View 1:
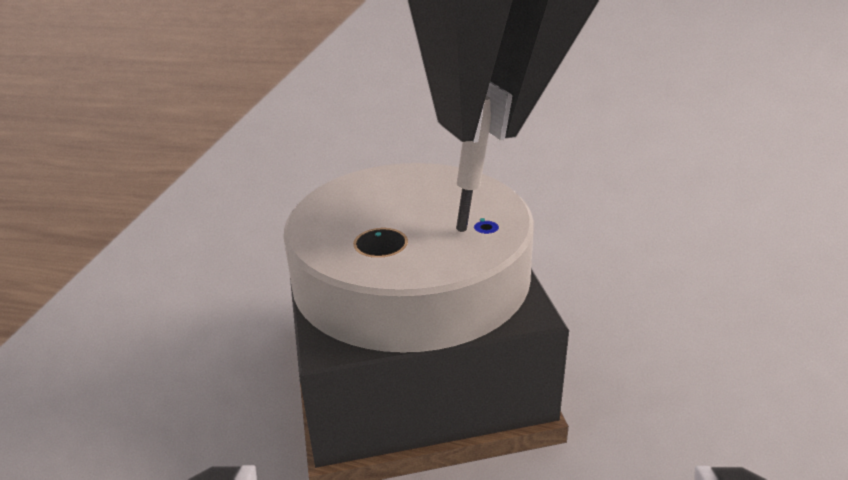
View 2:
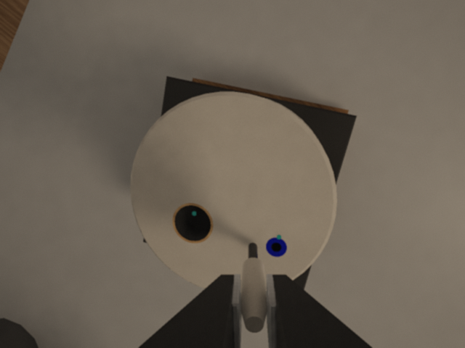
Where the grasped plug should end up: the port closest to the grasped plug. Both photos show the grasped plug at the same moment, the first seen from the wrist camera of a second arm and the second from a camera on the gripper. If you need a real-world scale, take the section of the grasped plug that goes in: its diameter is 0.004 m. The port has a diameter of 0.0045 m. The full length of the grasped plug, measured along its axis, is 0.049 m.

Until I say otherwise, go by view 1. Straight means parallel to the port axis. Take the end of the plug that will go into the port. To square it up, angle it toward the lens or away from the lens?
Away from the lens

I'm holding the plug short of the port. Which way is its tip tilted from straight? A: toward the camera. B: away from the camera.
A

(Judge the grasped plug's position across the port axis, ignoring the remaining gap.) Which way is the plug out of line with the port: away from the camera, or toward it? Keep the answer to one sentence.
It is out of line toward the camera.

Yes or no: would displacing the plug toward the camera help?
No
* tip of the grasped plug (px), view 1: (461, 230)
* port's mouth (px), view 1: (486, 227)
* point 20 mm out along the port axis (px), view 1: (487, 178)
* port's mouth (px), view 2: (276, 247)
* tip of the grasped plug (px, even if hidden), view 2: (252, 246)
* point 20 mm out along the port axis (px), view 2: (272, 270)
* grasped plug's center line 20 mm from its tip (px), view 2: (253, 270)
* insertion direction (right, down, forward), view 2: [0.21, -0.21, 0.96]
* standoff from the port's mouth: 1.5 mm
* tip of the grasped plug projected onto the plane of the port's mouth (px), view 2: (253, 244)
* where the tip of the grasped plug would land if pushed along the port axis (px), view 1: (461, 233)
